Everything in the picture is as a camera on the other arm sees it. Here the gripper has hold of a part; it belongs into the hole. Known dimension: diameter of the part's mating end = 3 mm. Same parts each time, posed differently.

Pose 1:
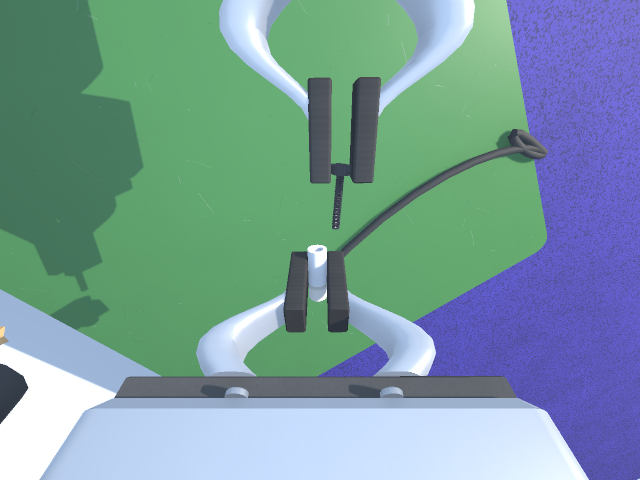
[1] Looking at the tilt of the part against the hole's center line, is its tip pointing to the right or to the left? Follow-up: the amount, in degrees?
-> left, 4°

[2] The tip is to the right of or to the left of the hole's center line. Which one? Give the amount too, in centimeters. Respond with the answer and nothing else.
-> right, 0.7 cm

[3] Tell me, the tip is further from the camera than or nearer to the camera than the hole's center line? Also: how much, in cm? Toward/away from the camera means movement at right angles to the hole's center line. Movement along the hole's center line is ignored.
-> 0.0 cm

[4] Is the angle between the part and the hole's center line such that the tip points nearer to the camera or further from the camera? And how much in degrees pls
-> further, 2°

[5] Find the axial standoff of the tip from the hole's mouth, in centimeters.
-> 0.9 cm

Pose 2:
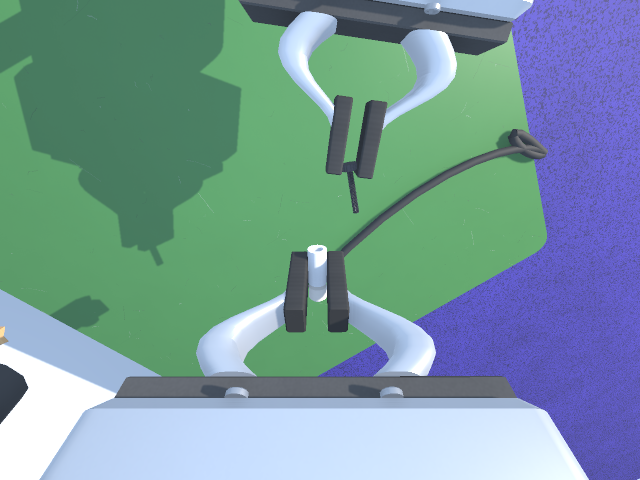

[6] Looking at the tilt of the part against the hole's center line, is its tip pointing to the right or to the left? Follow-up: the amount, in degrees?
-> right, 11°

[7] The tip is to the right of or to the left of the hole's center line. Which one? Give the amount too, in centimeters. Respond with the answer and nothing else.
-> right, 1.6 cm

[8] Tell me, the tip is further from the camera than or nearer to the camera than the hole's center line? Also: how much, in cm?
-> further, 2.9 cm

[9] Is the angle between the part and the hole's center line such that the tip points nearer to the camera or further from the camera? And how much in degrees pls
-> further, 3°

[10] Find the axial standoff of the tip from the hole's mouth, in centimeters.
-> 0.5 cm

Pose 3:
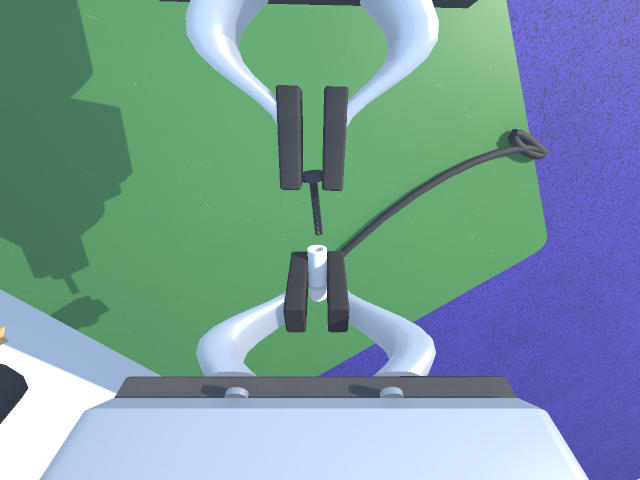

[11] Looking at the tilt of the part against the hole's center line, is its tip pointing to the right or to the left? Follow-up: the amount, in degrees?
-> right, 5°

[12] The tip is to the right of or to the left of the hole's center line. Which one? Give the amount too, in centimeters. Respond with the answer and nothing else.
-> right, 0.1 cm

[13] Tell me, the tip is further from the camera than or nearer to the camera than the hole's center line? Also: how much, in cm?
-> nearer, 0.1 cm

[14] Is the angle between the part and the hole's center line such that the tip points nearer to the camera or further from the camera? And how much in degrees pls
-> further, 1°

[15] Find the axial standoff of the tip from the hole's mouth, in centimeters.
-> 0.7 cm

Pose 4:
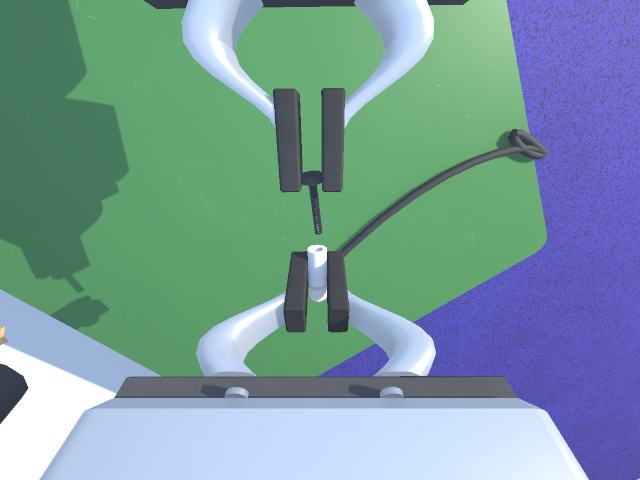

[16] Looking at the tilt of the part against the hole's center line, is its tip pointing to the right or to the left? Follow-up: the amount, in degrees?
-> right, 5°

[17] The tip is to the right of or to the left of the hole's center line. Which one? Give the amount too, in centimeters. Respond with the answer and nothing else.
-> right, 0.1 cm

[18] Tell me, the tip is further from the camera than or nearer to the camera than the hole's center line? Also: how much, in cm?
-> further, 0.1 cm

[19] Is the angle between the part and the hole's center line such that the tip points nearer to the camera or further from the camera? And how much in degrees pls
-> further, 7°

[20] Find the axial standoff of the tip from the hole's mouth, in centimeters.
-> 0.6 cm

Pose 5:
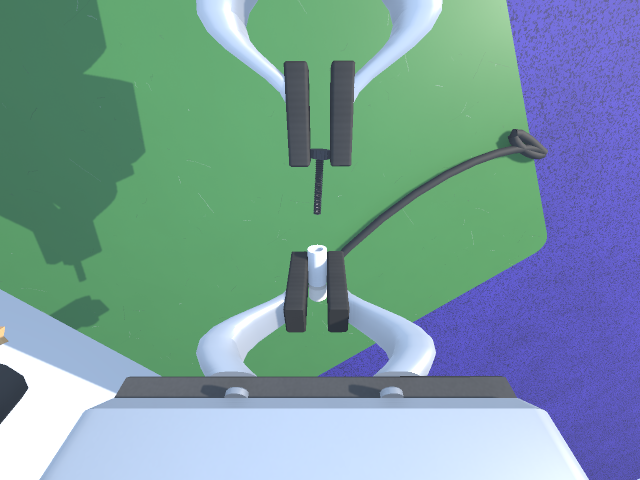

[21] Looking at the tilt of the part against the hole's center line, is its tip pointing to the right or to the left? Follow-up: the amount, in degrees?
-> left, 4°

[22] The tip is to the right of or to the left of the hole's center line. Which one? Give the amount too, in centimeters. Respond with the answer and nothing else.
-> 0.0 cm

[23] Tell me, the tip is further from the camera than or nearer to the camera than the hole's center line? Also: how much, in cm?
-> further, 0.4 cm

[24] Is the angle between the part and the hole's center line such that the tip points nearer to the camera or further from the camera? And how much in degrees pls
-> 0°

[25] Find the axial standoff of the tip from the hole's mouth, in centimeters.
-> 1.3 cm

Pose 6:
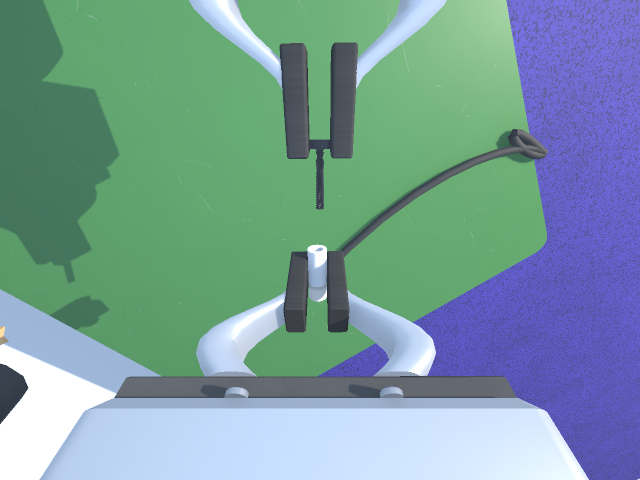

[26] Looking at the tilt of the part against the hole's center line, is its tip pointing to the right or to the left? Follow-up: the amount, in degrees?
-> 0°

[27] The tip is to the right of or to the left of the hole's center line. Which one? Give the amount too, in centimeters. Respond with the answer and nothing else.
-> right, 0.1 cm

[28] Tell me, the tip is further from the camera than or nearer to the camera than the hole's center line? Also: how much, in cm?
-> nearer, 0.1 cm

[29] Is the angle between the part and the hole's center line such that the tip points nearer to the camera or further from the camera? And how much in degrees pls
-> nearer, 4°

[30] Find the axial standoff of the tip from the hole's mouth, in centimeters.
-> 1.7 cm

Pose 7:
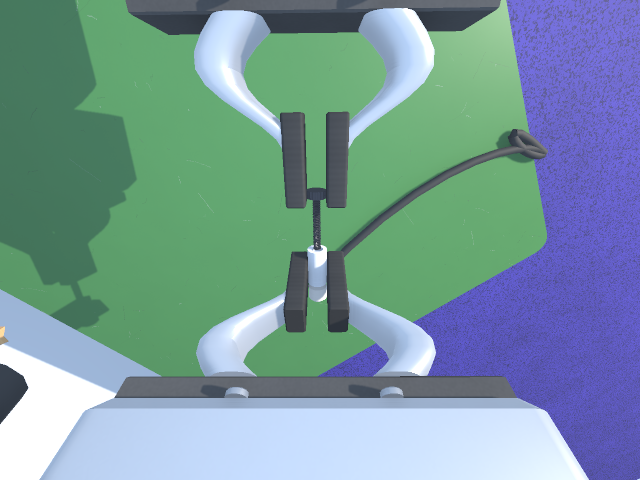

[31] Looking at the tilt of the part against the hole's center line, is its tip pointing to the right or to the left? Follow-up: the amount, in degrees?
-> 0°

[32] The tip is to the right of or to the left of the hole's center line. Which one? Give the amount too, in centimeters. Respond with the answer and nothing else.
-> 0.0 cm

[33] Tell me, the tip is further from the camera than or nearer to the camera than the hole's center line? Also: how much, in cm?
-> 0.0 cm

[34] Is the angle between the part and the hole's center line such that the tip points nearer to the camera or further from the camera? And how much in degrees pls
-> 0°

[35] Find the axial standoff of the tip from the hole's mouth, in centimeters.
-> 0.0 cm

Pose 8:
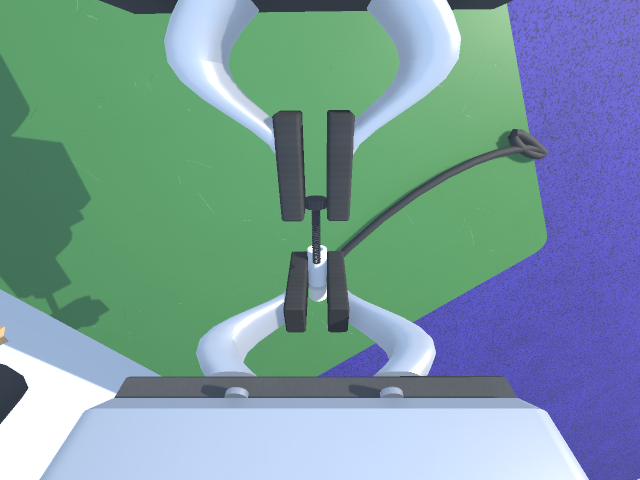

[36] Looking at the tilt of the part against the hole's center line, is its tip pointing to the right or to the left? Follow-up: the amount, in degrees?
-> 0°

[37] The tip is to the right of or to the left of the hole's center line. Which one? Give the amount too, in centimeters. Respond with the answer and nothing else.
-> 0.0 cm

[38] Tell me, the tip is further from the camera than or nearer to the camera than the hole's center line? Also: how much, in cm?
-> nearer, 1.1 cm

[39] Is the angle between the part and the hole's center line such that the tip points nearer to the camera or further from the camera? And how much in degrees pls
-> 0°

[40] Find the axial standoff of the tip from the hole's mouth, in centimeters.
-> 0.0 cm
